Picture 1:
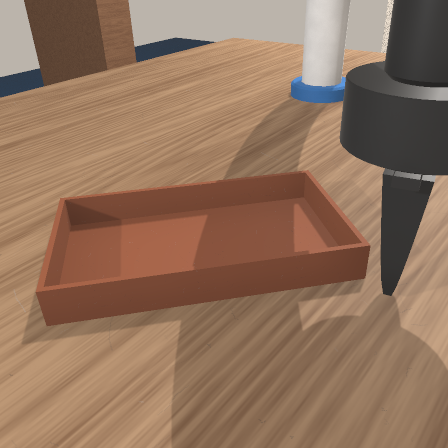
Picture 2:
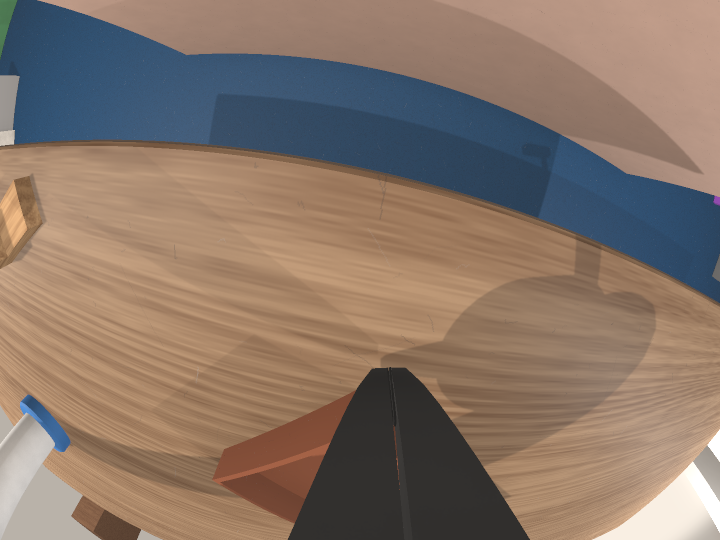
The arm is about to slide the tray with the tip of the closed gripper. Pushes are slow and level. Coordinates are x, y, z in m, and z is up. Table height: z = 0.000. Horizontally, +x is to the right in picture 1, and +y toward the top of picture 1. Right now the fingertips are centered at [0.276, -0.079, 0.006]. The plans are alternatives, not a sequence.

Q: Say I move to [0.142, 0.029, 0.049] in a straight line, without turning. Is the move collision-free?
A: No.

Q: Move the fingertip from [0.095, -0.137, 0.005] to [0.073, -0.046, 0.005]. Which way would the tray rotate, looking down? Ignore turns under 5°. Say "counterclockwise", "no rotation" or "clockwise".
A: clockwise

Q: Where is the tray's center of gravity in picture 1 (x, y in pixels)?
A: [200, 241]

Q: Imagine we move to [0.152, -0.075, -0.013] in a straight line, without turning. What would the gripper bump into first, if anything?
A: The tray

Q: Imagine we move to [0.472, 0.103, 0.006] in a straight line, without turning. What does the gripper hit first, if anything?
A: The stepped block

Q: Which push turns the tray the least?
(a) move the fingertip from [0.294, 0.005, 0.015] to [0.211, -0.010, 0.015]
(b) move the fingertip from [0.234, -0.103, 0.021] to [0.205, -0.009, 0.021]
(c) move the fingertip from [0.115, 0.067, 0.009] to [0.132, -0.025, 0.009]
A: (a)

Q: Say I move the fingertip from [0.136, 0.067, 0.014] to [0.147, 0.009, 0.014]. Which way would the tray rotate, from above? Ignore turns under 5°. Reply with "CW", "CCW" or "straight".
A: straight
